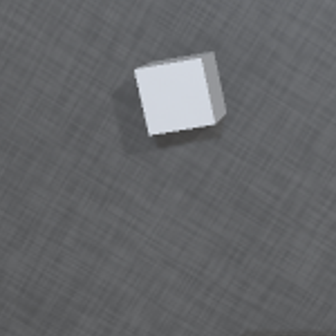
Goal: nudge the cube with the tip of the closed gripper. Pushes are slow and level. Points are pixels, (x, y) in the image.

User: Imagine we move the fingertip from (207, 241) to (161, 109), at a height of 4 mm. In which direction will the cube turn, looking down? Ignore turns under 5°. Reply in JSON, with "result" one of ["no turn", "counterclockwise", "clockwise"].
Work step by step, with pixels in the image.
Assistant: In the image, it goes mostly up.
The center of mass is at (182, 92). Projected to the push's height, it's at (186, 89).
The push's line passes left of the center of mass.
Pushing up, left of the center of mass, turns it clockwise.
Answer: {"result": "clockwise"}
